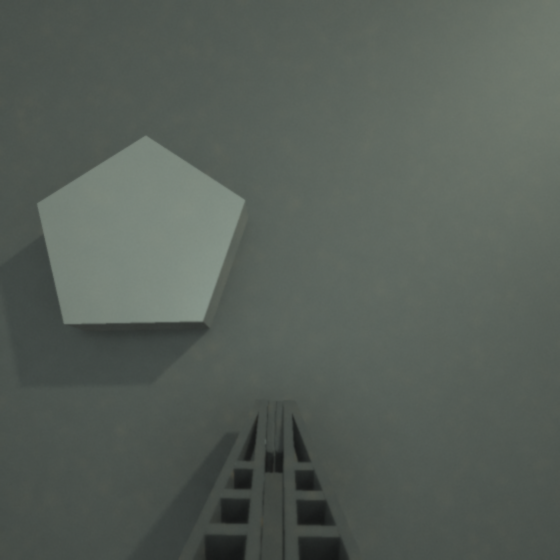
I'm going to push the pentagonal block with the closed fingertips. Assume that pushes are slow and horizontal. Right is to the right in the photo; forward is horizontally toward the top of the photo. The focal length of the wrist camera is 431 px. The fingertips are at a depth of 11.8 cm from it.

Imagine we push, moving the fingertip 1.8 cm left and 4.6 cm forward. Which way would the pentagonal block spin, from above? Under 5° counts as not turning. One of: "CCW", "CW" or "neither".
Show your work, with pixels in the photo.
The push goes from [275, 410] to [216, 252].
In the photo, it goes mostly up.
The center of mass is at [146, 241].
The push's line passes right of the center of mass.
Pushing up, right of the center of mass, turns it counterclockwise.
Answer: CCW
